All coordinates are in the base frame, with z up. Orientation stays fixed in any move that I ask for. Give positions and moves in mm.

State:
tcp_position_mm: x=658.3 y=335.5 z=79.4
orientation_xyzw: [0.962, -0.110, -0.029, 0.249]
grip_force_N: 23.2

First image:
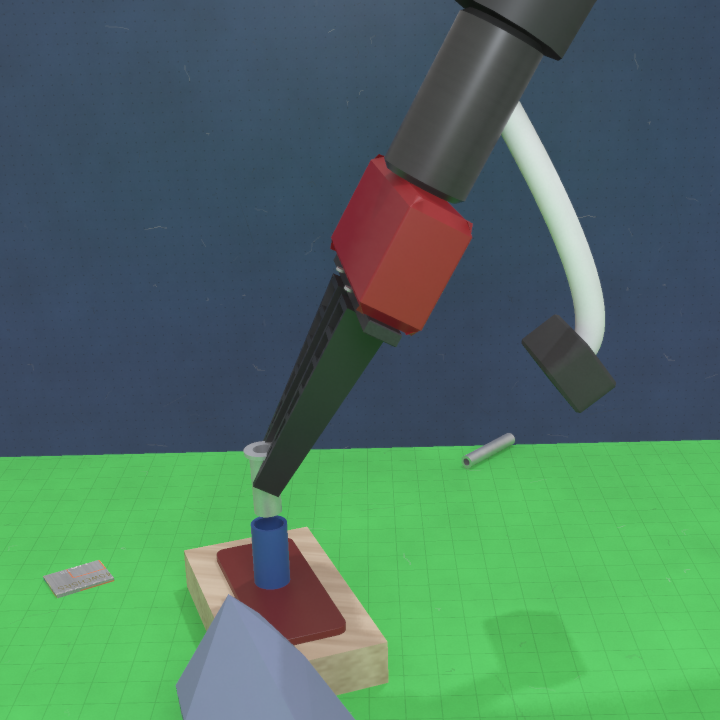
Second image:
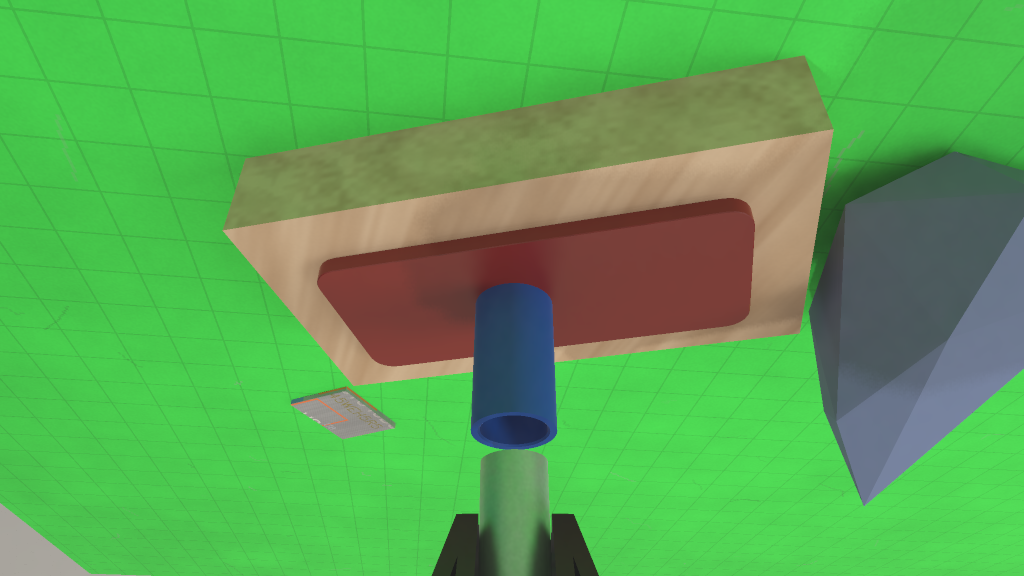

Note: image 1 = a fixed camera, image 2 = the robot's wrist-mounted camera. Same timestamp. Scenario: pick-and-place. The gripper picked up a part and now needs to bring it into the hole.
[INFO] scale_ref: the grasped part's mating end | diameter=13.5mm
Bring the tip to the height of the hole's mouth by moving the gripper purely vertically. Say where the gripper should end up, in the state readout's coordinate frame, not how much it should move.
x=658.3 y=335.5 z=72.8
